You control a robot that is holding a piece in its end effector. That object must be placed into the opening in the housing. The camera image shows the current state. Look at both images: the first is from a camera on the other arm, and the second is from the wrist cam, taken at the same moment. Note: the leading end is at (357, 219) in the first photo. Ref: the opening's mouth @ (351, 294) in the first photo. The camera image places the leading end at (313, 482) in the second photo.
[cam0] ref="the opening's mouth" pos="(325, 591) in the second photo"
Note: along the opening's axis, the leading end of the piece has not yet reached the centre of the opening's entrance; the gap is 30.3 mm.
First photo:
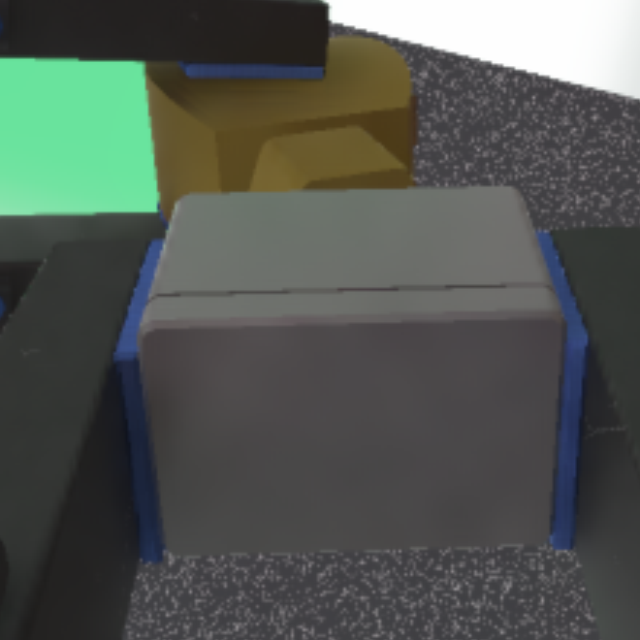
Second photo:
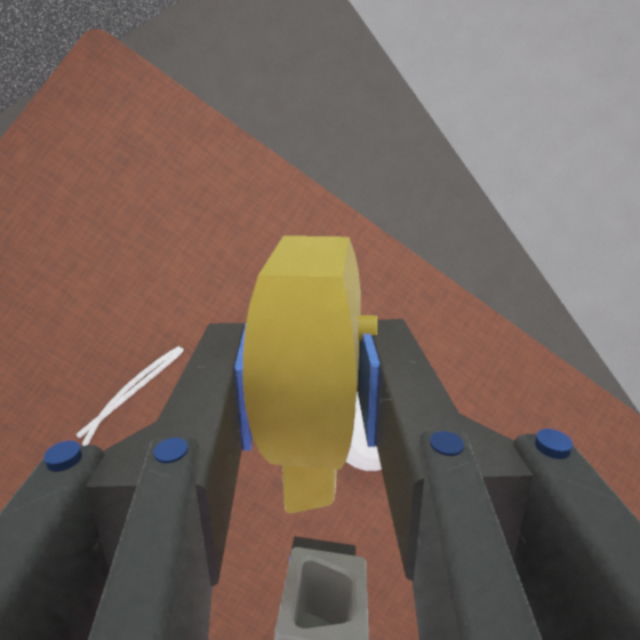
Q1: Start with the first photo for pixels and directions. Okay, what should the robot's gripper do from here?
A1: Swing the piece's tail end 17° right and 4° toward the camera, pivoting on its leading end. Shift the piece 6.3 mm toward the camera. Then slide it straight in.
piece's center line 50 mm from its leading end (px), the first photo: (264, 115)
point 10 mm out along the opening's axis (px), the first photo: (350, 248)
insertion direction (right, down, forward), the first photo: [0.03, 0.42, -0.91]
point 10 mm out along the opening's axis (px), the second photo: (329, 557)
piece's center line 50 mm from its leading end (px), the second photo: (310, 315)
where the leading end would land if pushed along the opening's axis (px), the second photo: (303, 585)
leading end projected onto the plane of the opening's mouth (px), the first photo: (362, 349)
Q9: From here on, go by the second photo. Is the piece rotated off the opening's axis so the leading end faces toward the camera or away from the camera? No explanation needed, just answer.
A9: away
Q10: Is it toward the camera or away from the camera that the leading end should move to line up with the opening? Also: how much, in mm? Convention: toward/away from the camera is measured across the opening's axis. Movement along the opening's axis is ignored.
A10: toward, 1.0 mm
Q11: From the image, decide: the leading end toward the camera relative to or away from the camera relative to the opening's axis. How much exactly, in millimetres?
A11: away, 1.0 mm
